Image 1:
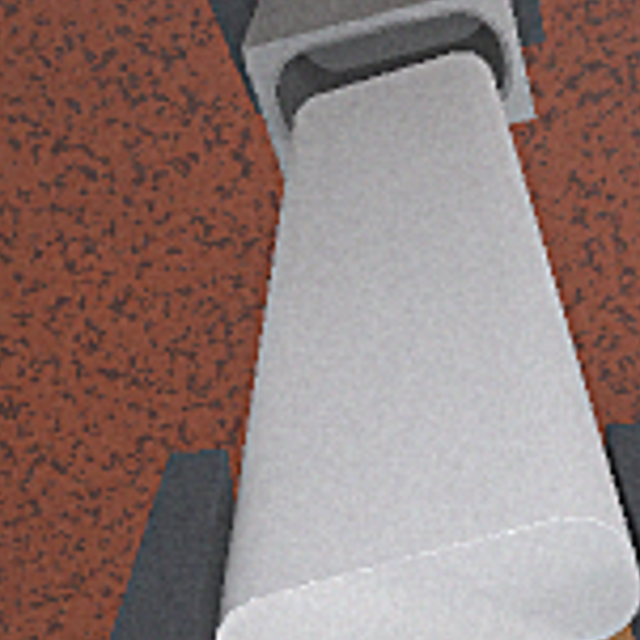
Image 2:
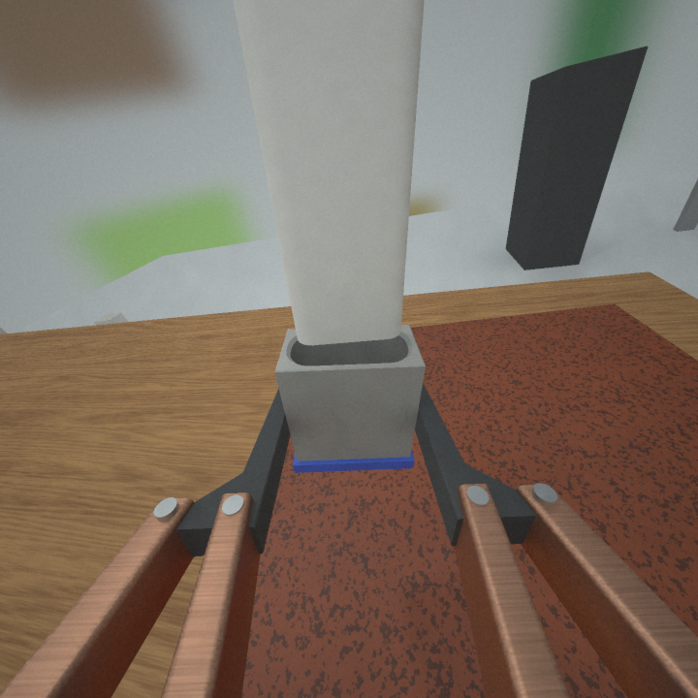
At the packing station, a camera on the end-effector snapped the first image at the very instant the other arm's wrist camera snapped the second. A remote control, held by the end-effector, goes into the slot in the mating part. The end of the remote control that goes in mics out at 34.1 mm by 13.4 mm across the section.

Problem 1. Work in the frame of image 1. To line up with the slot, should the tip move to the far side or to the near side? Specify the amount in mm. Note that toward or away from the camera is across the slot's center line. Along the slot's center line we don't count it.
near side, 4 mm
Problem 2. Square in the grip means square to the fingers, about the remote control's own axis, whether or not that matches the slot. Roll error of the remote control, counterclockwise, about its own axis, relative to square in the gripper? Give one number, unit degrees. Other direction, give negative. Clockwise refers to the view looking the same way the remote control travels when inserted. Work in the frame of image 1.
14
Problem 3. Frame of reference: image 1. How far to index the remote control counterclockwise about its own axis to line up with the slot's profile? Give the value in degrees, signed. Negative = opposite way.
-3
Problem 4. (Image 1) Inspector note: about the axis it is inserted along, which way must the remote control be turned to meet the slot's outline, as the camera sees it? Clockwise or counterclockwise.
clockwise
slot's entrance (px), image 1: (390, 85)
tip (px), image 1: (395, 111)
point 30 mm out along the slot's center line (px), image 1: (390, 151)
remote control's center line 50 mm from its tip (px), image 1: (404, 242)
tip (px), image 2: (348, 331)
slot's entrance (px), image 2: (349, 345)
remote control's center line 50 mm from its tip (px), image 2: (337, 144)
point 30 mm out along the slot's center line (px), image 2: (345, 252)
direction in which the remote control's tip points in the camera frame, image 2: [0.05, 0.81, 0.58]
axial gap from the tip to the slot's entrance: 3 mm
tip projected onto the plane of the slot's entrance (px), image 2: (349, 338)
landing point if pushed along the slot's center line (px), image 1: (395, 105)
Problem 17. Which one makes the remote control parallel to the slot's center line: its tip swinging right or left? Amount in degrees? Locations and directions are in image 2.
left, 1°
